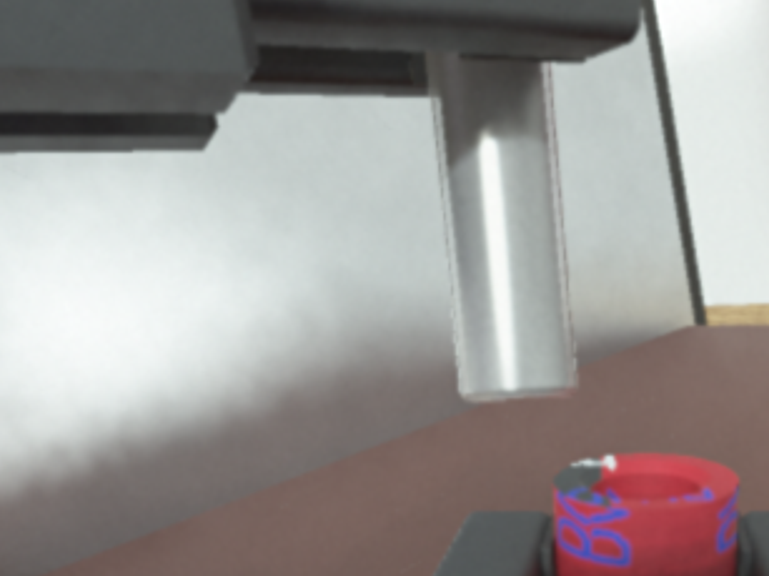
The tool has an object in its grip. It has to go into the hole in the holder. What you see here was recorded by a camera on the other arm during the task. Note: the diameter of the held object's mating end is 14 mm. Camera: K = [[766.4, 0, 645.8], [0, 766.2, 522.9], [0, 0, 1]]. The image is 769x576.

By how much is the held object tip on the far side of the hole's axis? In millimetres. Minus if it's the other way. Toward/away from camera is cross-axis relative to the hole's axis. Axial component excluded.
-6.1

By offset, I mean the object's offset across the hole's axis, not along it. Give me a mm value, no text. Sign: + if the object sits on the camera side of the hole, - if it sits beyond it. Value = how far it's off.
6.1

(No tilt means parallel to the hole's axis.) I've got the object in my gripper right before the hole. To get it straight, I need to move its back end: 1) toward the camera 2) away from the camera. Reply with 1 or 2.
1

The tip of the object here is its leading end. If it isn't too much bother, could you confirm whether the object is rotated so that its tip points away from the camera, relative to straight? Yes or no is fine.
No

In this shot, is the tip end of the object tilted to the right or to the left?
It's tilted to the right.

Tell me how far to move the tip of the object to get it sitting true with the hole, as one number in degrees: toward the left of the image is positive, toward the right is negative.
3°

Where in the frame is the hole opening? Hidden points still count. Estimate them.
[645, 478]

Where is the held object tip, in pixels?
[520, 399]

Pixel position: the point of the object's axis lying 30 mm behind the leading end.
[496, 137]

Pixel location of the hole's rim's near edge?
[650, 496]

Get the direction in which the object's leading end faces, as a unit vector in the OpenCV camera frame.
[0.07, 0.99, 0.13]

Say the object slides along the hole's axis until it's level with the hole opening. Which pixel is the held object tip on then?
[526, 496]
